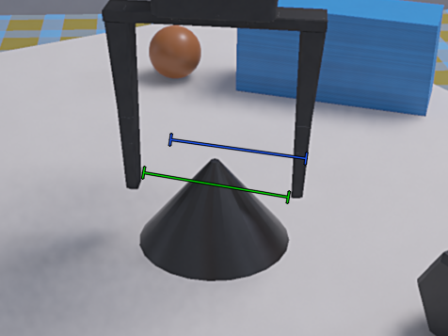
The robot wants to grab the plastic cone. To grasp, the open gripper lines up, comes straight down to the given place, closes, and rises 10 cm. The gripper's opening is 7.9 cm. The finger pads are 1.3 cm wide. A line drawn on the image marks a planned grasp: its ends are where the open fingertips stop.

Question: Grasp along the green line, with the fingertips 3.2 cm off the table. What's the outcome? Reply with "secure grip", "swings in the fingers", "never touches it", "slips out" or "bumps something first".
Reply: slips out
